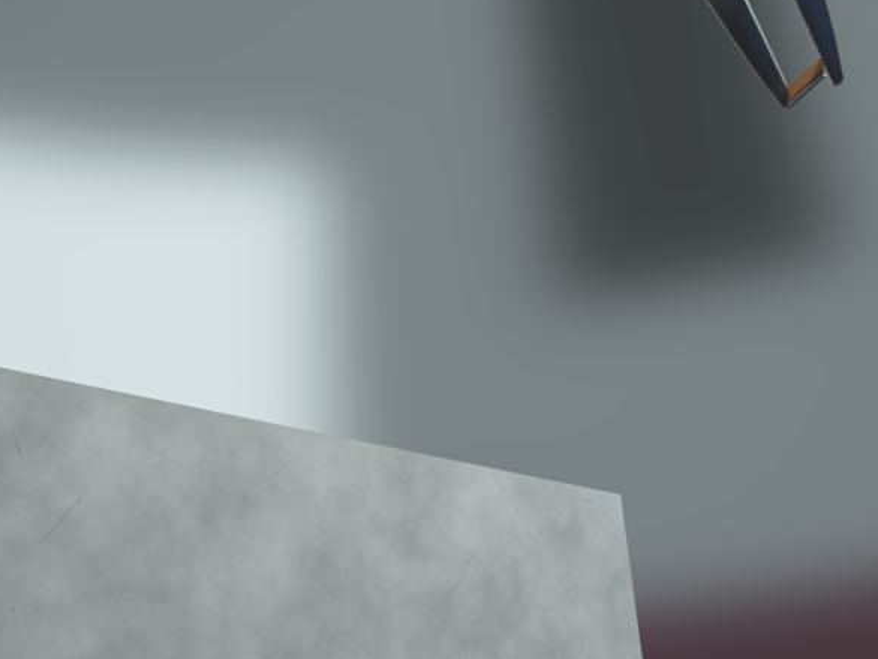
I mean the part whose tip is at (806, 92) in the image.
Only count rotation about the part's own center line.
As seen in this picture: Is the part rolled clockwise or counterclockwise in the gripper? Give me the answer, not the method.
counterclockwise
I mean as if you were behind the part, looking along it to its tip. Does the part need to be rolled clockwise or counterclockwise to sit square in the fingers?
counterclockwise
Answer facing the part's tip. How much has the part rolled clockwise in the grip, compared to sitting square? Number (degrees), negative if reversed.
-18
